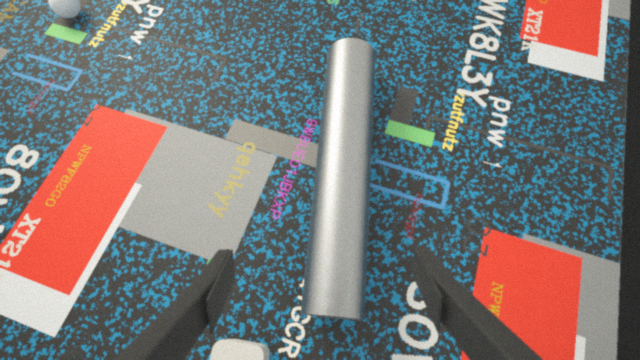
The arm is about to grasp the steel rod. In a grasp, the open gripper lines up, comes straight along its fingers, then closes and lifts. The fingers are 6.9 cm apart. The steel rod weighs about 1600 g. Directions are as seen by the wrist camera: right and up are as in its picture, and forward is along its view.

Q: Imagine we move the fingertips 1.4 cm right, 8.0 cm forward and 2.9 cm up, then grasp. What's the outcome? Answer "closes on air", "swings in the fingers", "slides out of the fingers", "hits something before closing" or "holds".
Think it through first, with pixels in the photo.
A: Open fingertips: (287, 185) and (401, 183)
Their height above the table: 3.6 cm
Way in: clear.
The fingers overlap it by 0.6 cm from their tips.
They meet a corner or a slope.
That's too steep for friction to hold.
Answer: slides out of the fingers

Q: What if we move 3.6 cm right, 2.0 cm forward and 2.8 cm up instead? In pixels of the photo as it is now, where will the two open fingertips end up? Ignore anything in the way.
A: (325, 190) and (482, 188)

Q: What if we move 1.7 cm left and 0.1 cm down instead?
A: (190, 266) and (369, 264)

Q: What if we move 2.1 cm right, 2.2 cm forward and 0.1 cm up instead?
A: (292, 249) and (447, 247)

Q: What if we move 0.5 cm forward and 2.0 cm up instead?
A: (237, 211) and (409, 208)

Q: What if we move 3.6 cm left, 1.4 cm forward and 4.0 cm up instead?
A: (157, 161) and (320, 159)

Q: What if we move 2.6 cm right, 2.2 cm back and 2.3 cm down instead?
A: (297, 350) and (509, 347)

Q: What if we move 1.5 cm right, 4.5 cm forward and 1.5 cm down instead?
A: (284, 272) and (420, 271)
